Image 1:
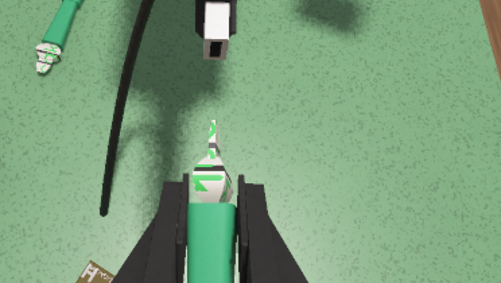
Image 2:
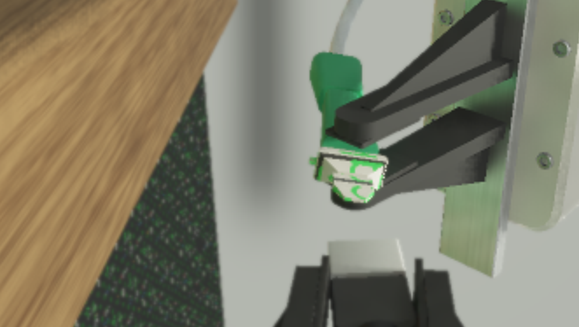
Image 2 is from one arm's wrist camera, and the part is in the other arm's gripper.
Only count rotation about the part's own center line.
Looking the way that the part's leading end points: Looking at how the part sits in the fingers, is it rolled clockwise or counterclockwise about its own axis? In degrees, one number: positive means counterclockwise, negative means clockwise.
8
